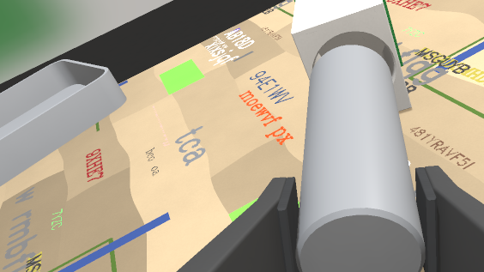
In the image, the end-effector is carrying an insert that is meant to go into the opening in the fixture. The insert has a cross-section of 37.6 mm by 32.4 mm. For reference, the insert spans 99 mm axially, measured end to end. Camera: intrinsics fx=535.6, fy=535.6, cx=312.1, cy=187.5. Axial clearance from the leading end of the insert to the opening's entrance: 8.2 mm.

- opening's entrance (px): (354, 72)
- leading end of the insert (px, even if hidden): (350, 82)
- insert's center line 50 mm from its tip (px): (354, 152)
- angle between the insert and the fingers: 17°
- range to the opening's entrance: 22.4 cm
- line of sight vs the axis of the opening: 25°
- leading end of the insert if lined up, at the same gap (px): (354, 81)
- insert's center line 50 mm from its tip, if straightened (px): (356, 151)
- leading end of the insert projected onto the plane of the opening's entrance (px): (349, 73)

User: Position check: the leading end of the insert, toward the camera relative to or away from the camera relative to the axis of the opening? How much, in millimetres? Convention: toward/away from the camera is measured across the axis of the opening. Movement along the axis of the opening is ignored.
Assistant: 0 mm

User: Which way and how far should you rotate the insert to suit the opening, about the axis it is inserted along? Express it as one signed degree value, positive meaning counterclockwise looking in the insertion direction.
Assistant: +13°

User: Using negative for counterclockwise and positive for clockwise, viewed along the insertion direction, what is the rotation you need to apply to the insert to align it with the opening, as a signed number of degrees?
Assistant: -13°
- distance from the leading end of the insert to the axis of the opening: 2 mm
